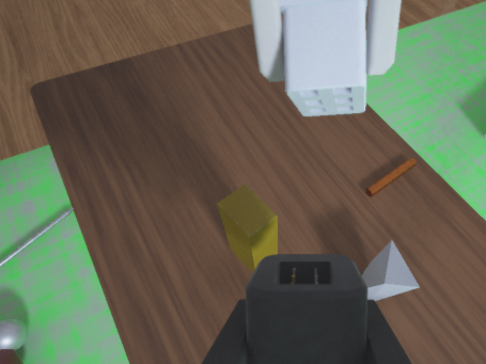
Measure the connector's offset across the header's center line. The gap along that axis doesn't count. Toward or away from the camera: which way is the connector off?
Toward the camera
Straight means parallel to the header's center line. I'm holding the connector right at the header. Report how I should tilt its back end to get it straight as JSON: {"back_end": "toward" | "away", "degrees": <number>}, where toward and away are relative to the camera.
{"back_end": "toward", "degrees": 5}
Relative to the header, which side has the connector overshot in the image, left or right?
Right
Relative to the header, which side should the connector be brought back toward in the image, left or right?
Left
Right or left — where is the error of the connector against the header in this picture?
Right
